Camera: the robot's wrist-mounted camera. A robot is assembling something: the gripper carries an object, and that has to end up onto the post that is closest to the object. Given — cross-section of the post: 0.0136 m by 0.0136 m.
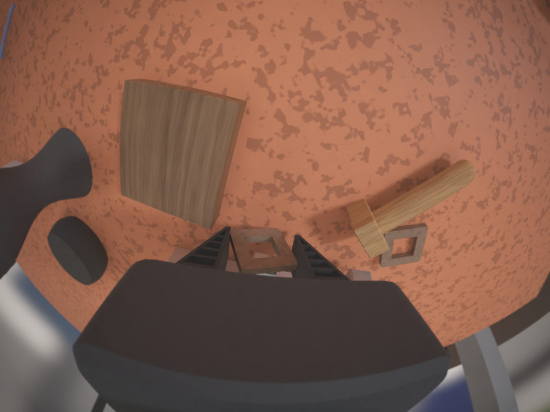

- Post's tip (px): [264, 261]
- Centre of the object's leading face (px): [260, 252]
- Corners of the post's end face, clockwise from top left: [255, 252], [276, 256], [274, 271], [251, 267]
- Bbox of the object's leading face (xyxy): [228, 233, 296, 276]
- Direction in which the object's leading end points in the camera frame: [-0.23, 0.84, 0.49]
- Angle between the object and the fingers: 78.4°
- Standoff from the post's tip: 3.0 mm
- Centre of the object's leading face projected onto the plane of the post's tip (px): [260, 256]
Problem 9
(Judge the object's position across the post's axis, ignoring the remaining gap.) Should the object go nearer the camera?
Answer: Yes
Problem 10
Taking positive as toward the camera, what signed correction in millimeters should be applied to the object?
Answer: +3.2 mm
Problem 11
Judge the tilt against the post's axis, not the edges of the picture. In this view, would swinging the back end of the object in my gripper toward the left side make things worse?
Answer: No
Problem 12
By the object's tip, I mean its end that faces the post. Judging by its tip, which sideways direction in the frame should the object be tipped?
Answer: Right
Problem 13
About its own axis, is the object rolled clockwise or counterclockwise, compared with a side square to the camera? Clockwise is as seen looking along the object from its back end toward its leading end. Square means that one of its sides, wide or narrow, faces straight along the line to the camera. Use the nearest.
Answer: Counterclockwise
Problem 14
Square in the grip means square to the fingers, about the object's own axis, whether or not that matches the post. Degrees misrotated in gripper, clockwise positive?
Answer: -18.4°
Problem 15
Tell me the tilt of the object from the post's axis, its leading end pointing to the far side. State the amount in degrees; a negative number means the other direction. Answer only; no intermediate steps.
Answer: -1.3
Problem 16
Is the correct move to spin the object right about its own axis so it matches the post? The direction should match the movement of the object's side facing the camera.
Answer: No
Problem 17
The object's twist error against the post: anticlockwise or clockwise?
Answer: The twist error is anticlockwise.
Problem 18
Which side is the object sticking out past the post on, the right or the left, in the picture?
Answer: left
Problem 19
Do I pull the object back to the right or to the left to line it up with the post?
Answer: right
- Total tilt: 4.3°
